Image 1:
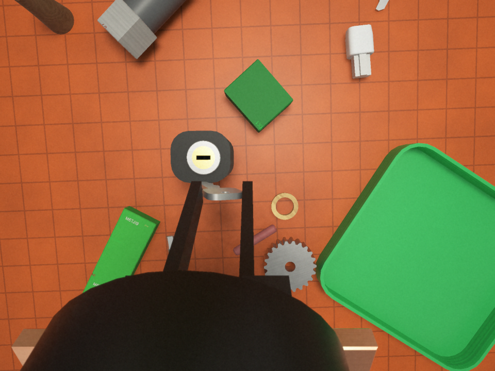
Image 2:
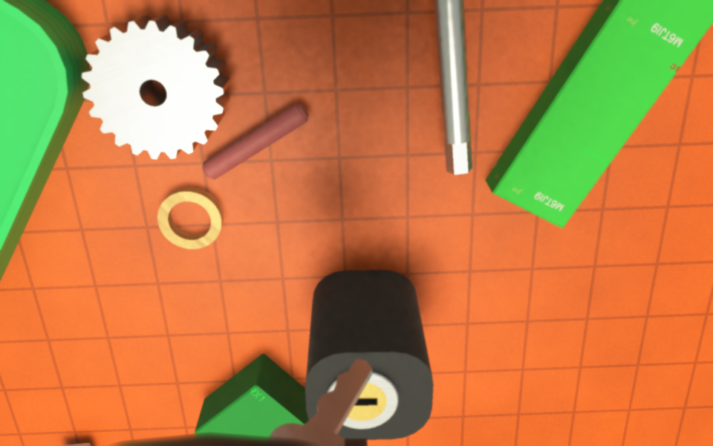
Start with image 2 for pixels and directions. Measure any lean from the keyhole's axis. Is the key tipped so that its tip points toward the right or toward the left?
Its tip points toward the right.
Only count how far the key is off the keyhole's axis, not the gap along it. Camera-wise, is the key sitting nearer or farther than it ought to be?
nearer
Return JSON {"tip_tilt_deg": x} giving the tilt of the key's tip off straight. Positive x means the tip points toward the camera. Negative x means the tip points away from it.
{"tip_tilt_deg": -5}
